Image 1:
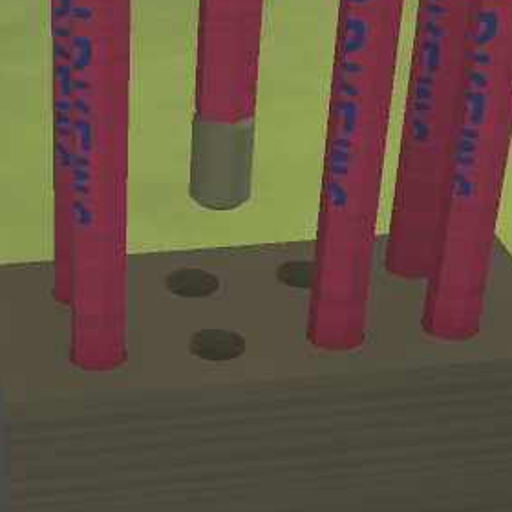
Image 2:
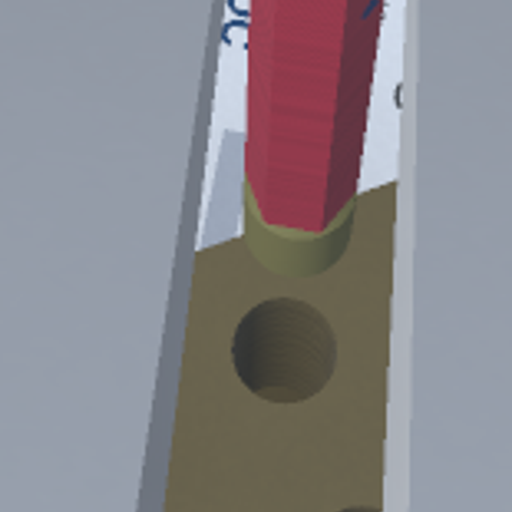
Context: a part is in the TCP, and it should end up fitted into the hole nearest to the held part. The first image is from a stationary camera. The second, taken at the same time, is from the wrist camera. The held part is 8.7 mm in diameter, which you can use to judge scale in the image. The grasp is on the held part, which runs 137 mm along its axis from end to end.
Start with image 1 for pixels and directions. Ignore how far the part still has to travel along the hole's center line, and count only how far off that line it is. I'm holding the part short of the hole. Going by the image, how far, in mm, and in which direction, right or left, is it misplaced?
1 mm, left
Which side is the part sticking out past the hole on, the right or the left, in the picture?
left
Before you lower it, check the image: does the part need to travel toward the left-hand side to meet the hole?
No
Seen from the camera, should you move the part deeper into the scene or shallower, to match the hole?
Deeper
